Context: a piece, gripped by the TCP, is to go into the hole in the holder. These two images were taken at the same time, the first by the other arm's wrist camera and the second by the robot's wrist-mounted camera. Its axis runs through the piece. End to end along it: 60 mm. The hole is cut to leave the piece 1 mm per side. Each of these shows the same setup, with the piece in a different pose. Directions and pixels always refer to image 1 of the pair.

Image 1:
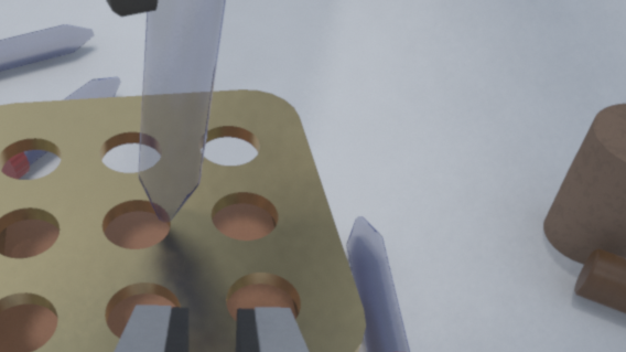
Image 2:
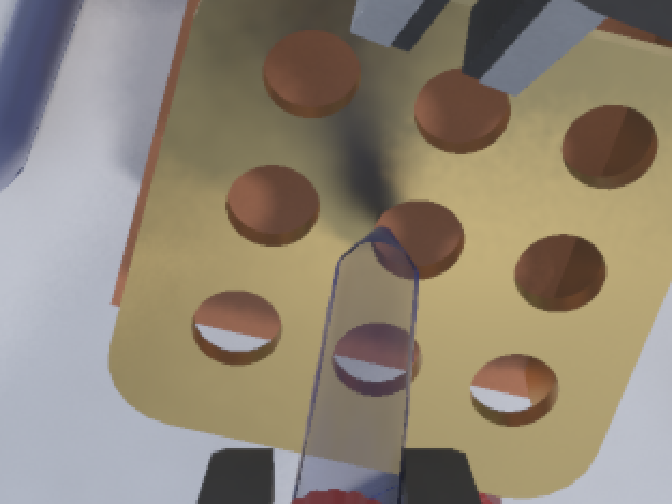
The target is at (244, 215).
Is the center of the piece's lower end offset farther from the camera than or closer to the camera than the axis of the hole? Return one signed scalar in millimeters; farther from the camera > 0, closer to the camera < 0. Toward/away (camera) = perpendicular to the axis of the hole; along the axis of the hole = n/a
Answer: -3.0
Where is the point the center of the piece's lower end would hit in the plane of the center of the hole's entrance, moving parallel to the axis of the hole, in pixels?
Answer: (165, 224)
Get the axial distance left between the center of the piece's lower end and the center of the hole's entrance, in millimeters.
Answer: 2.1

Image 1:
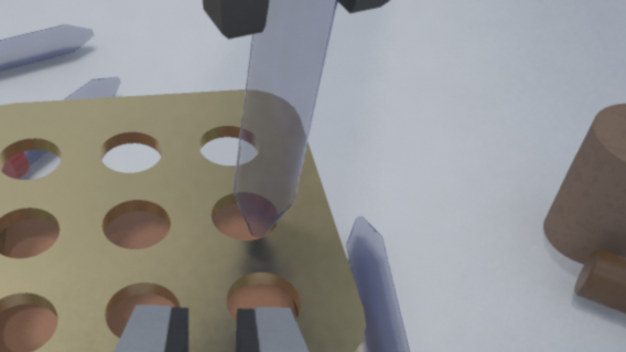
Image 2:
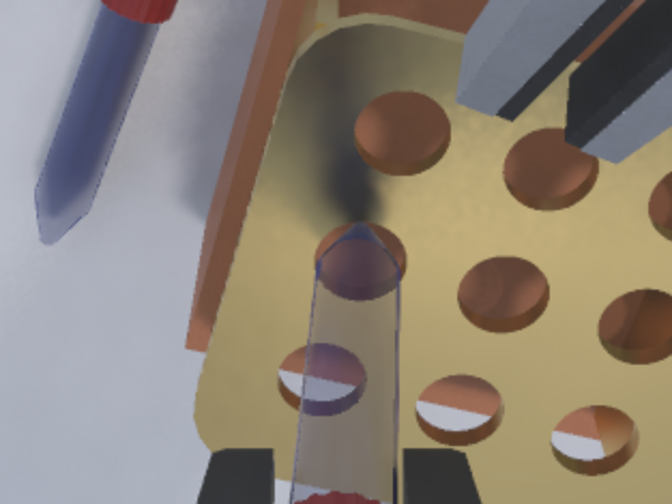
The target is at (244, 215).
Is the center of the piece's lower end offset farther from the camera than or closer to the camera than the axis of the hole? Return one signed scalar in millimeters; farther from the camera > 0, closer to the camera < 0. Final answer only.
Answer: -5.0
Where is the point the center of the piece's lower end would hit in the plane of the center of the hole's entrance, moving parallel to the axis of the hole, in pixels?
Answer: (257, 235)
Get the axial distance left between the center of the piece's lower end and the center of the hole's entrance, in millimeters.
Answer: 0.8

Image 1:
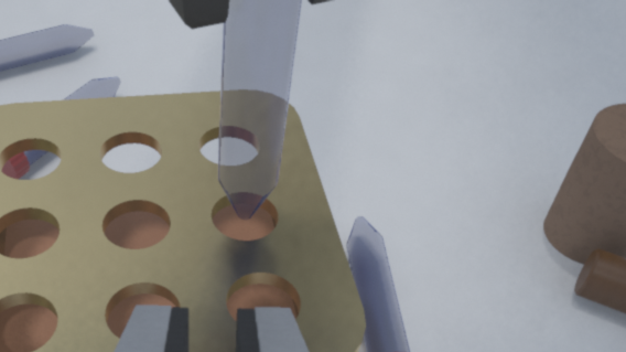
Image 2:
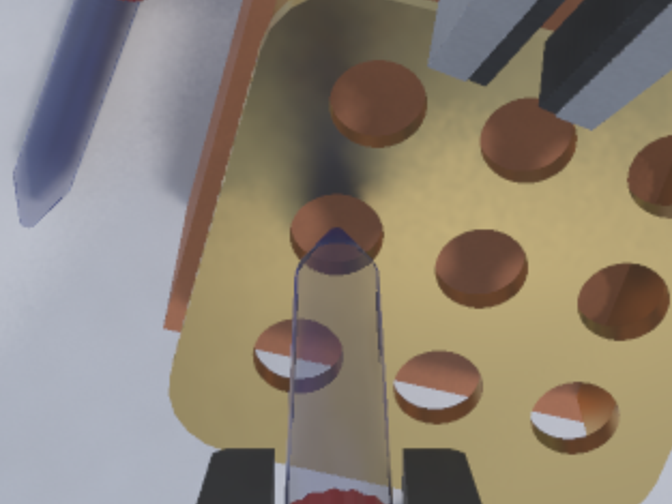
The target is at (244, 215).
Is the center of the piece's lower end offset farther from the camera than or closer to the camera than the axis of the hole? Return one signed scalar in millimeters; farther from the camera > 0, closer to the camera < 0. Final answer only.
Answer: 0.0
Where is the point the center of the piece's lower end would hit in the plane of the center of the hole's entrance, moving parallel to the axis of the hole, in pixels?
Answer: (244, 215)
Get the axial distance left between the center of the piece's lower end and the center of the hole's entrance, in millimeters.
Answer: 0.1

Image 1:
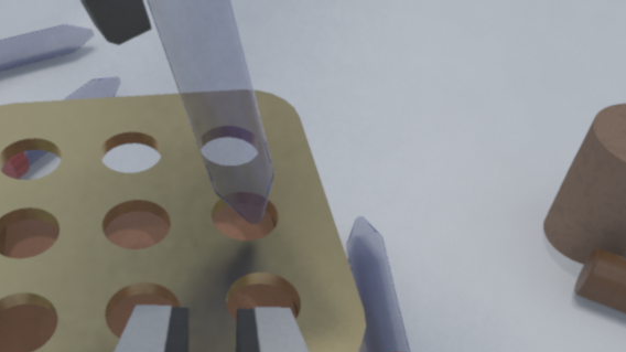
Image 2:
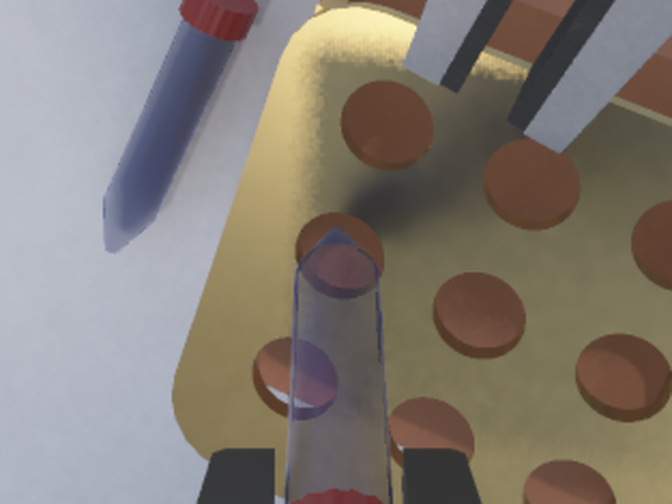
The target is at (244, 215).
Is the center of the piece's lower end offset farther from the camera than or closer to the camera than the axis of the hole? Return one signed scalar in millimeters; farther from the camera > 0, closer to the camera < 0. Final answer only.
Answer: -4.3
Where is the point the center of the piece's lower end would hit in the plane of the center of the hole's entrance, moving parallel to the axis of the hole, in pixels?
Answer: (253, 232)
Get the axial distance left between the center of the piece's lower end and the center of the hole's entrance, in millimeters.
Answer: 3.7

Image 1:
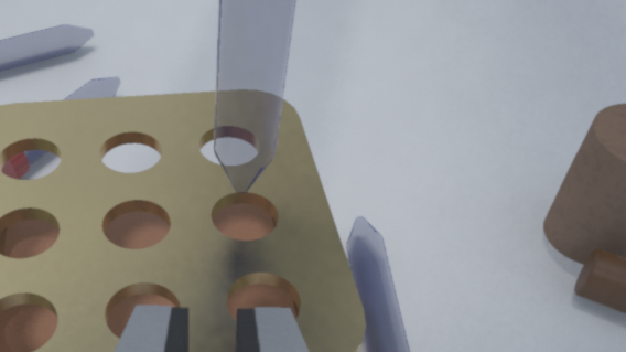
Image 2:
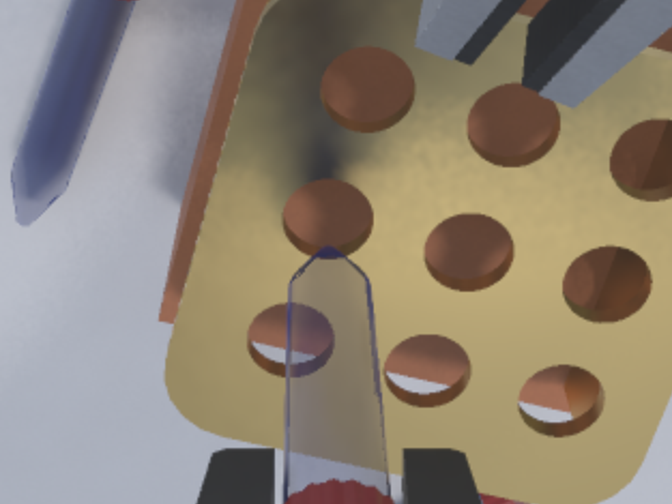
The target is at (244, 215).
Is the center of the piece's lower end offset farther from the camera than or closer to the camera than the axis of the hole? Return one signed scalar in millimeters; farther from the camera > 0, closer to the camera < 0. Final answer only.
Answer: +2.1
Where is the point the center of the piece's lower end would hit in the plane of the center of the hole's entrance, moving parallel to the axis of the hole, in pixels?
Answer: (239, 207)
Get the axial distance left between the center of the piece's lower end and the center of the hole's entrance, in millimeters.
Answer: 5.2

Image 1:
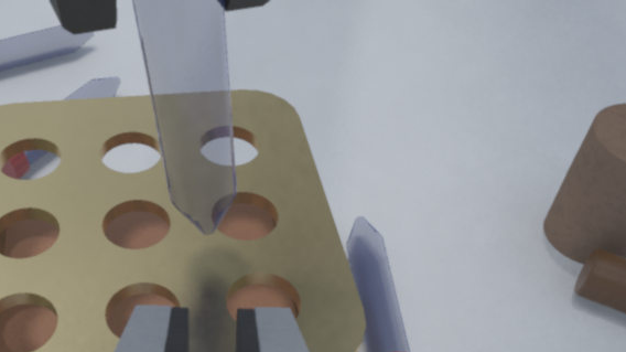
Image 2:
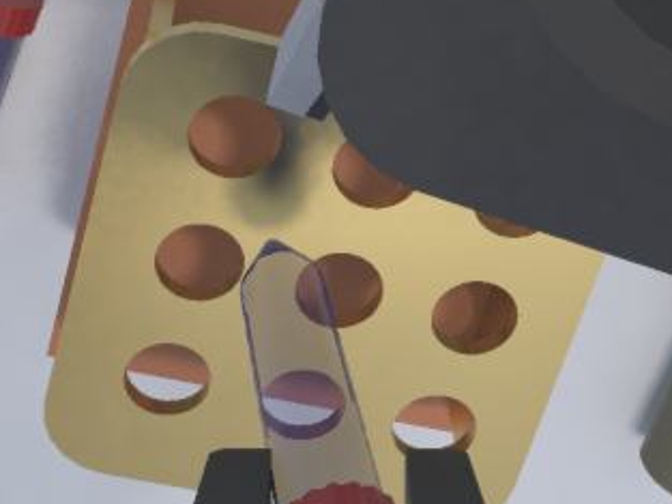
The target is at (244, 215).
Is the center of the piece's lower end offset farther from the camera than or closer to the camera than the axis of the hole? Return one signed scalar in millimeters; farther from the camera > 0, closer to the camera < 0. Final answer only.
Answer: -11.0
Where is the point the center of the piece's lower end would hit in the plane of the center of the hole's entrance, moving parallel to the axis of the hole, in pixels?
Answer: (207, 255)
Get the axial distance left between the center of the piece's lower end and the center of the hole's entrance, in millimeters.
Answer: 7.3
